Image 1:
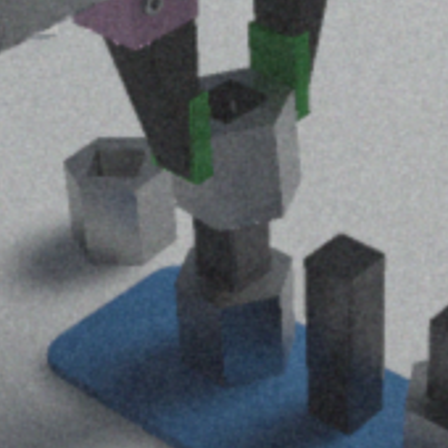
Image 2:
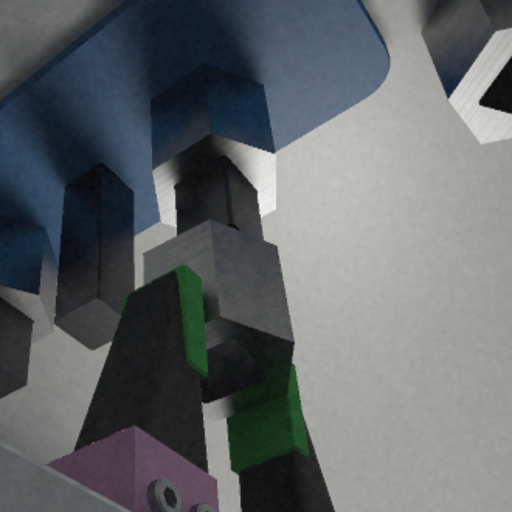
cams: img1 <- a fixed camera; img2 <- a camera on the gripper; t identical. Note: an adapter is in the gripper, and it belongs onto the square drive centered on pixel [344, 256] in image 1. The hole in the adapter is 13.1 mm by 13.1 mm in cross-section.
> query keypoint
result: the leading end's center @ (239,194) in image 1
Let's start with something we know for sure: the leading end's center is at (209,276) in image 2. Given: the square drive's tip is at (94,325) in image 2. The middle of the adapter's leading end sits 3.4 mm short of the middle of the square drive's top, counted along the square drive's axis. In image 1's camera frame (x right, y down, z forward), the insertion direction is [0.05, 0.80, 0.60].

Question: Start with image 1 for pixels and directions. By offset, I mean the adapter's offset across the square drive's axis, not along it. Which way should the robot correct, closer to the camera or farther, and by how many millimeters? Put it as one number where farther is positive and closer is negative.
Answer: -19 mm

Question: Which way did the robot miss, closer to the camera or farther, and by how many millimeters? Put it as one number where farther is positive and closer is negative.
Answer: +19 mm

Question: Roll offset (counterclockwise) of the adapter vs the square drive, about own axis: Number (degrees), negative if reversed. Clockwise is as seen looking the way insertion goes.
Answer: -5

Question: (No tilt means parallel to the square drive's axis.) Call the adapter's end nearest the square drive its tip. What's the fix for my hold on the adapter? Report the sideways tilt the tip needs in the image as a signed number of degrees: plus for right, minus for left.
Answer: -3°

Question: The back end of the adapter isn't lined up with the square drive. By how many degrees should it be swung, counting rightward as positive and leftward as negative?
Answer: +3°
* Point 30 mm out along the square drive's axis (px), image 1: (343,134)
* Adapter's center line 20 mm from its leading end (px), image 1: (230,116)
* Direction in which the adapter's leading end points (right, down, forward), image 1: [0.10, 0.79, 0.60]
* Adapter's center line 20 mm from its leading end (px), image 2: (217,356)
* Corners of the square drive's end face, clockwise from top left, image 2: (52,322), (97,297), (136,328), (92,351)
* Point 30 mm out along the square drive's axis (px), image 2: (90,447)
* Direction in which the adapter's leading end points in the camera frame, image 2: [0.00, -0.78, 0.63]
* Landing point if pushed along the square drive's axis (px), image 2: (208,263)
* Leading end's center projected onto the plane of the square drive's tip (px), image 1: (239,207)
